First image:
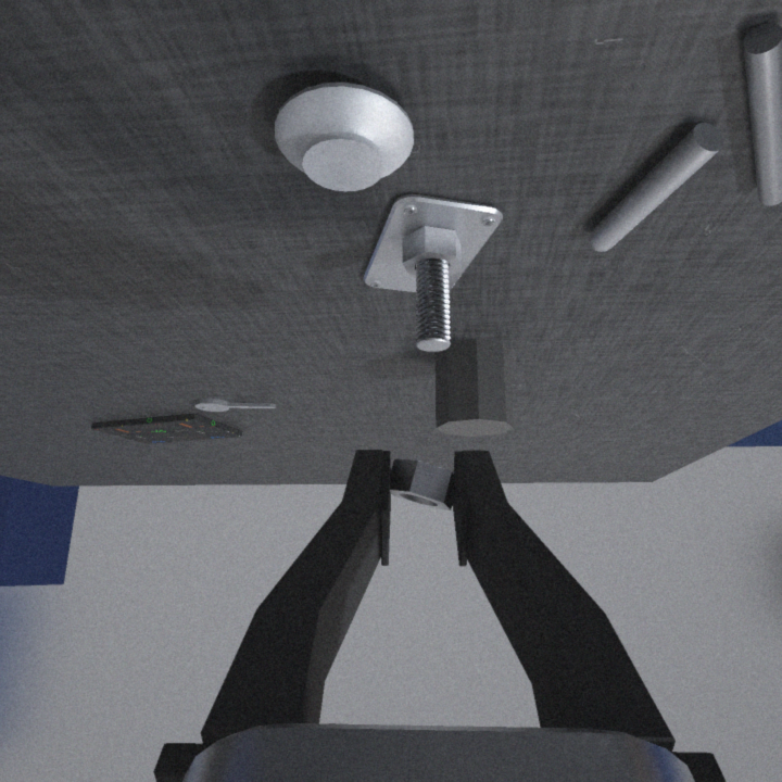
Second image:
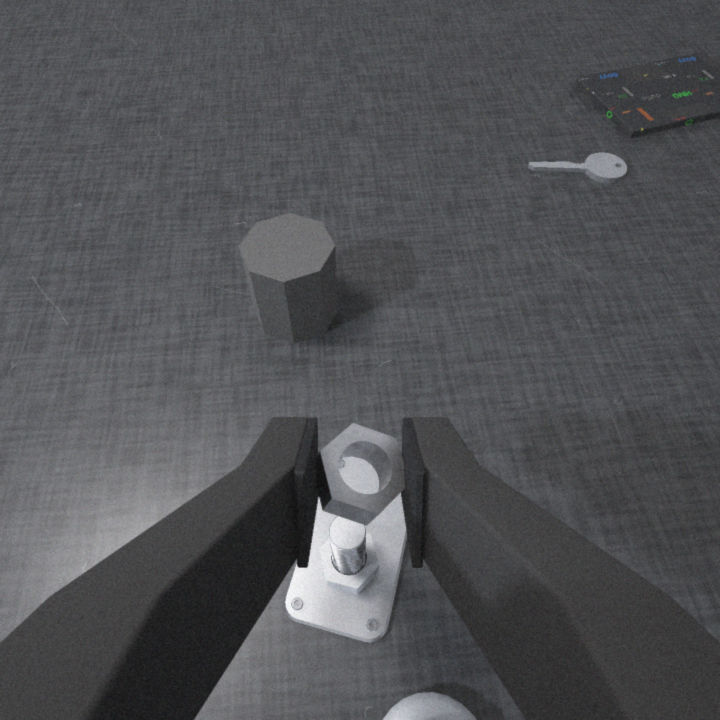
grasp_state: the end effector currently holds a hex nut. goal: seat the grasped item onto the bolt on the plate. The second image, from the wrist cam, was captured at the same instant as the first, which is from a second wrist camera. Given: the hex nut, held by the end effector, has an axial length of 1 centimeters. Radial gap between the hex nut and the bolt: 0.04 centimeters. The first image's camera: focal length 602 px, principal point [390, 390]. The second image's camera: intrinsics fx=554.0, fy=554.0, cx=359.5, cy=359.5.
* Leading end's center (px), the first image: [426, 469]
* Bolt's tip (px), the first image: [433, 346]
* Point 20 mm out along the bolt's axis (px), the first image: [433, 402]
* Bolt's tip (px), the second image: [347, 531]
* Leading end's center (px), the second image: [354, 481]
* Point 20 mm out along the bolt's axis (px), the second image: [346, 509]
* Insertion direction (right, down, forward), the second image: [0.00, 0.56, 0.83]
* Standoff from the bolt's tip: 43 mm
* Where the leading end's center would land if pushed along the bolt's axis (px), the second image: [355, 533]
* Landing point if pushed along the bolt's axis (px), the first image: [425, 345]
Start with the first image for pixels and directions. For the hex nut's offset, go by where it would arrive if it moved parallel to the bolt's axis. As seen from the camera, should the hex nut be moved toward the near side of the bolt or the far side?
far
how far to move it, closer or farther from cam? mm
farther, 1 mm
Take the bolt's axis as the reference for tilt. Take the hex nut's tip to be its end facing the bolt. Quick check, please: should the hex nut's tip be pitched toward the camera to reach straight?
Yes
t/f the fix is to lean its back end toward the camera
false
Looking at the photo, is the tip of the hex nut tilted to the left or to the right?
To the right.
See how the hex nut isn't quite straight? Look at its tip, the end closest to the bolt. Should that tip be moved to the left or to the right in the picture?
Left
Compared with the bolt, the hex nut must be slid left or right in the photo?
Right
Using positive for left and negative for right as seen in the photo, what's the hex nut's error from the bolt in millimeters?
+2 mm
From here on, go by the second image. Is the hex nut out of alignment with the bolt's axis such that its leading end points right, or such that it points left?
Left
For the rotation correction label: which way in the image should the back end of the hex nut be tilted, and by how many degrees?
Left, 15°
